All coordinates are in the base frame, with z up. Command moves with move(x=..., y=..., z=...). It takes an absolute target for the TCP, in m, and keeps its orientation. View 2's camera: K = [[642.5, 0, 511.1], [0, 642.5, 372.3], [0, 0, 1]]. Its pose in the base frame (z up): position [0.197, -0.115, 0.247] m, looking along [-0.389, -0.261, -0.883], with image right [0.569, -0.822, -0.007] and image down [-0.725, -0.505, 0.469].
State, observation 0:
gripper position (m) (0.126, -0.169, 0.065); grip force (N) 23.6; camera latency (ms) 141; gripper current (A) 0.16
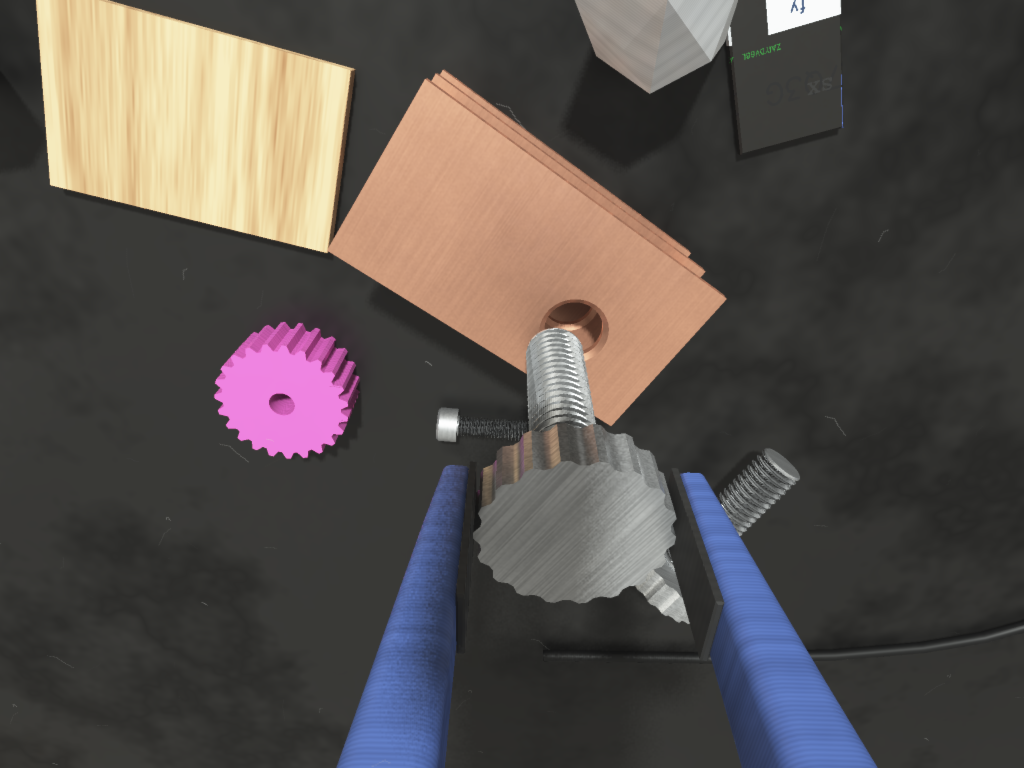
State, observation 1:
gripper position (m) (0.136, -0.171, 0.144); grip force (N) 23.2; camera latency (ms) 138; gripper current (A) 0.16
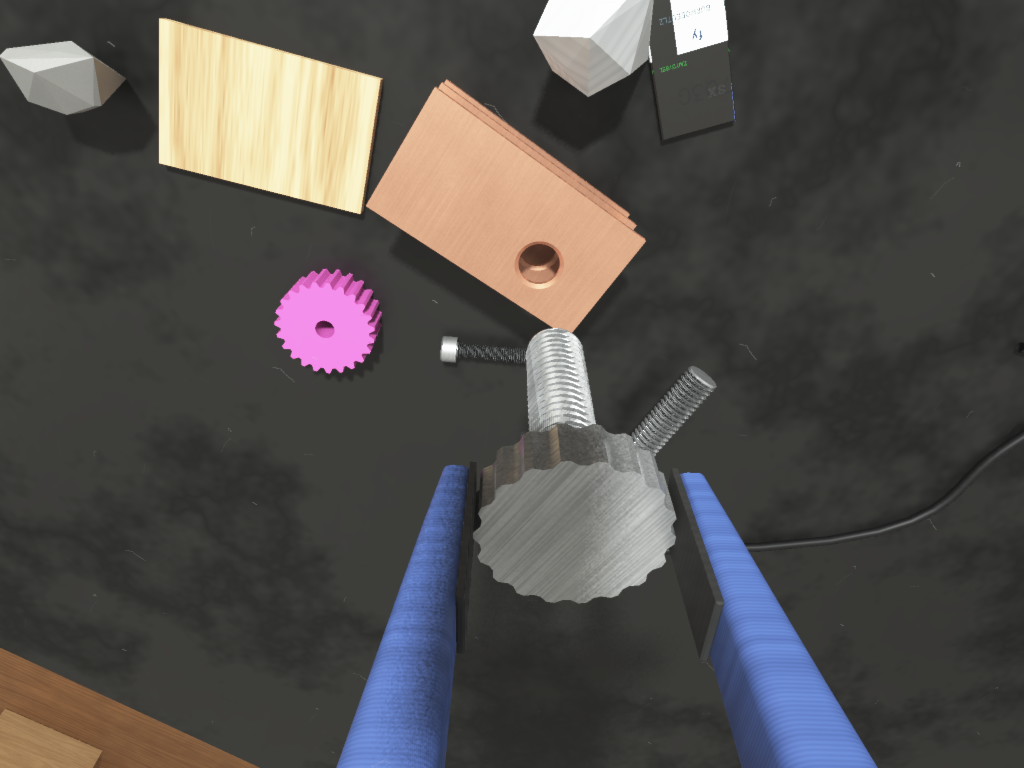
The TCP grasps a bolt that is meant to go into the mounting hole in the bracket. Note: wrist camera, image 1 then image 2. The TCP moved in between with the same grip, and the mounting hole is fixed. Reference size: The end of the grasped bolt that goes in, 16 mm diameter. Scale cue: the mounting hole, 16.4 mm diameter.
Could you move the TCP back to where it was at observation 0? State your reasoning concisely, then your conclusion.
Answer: Now at (0.136, -0.171, 0.144)
Move by (-0.010, 0.002, -0.079)
x: 0.136 - 0.010 = 0.126
y: -0.171 + 0.002 = -0.169
z: 0.144 - 0.079 = 0.065
So: move(x=0.126, y=-0.169, z=0.065)
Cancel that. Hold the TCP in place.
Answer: move(x=0.136, y=-0.171, z=0.144)
